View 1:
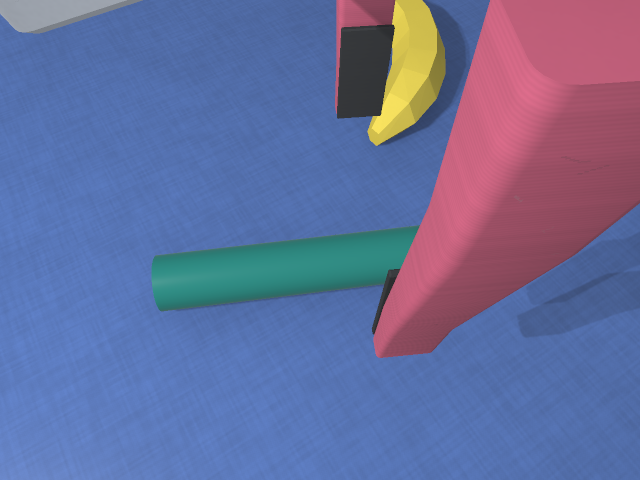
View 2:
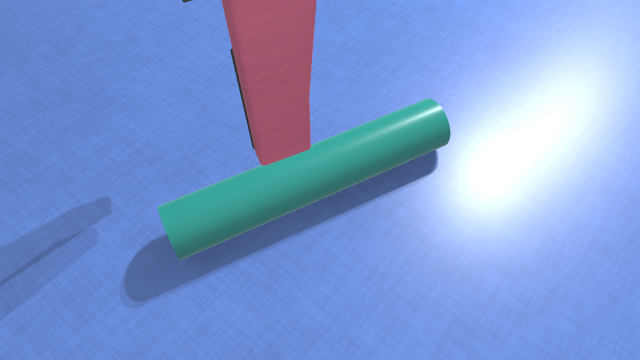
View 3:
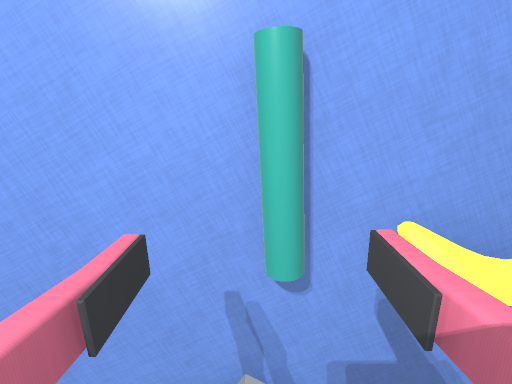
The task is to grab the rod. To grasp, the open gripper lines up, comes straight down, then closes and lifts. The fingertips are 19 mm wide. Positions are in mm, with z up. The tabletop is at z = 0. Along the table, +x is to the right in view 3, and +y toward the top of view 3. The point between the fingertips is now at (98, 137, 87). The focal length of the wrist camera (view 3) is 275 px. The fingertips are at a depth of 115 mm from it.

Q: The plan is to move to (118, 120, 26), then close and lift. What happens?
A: It slips out as the fingers close.
